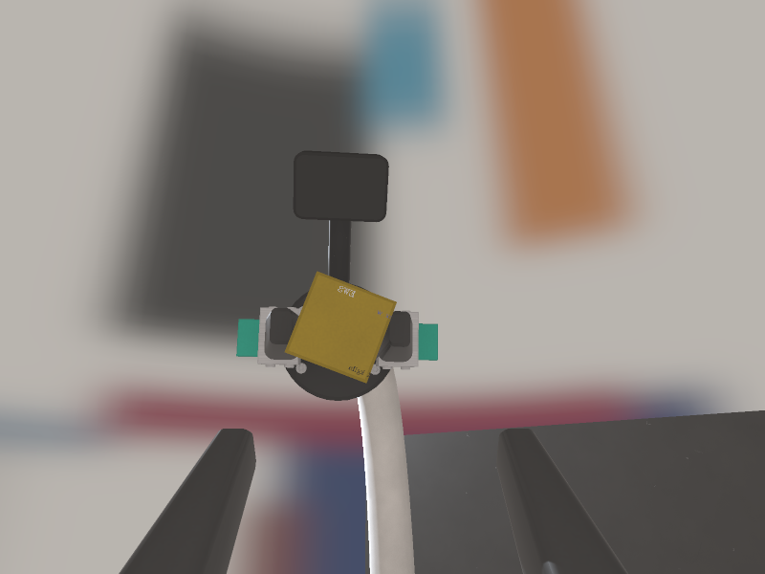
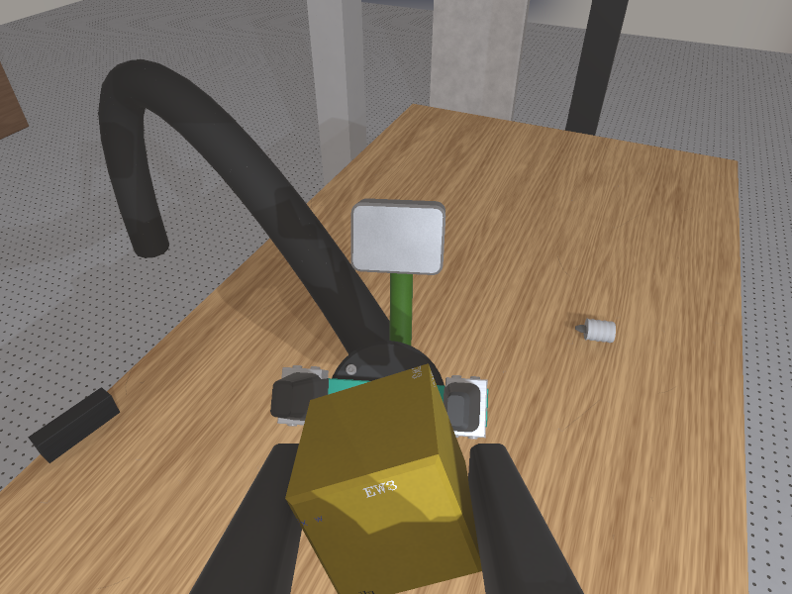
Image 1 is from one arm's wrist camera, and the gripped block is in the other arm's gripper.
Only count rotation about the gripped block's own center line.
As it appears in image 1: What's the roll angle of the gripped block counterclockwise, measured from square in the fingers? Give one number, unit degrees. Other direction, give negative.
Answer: -20
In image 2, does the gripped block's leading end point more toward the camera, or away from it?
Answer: Away
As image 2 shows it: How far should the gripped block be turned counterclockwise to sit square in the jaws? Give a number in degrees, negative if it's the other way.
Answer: -20
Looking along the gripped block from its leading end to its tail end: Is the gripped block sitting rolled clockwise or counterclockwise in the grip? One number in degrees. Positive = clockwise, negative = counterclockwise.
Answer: +20
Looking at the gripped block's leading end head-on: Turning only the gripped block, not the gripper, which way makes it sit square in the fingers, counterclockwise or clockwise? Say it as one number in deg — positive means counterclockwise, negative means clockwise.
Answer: +20
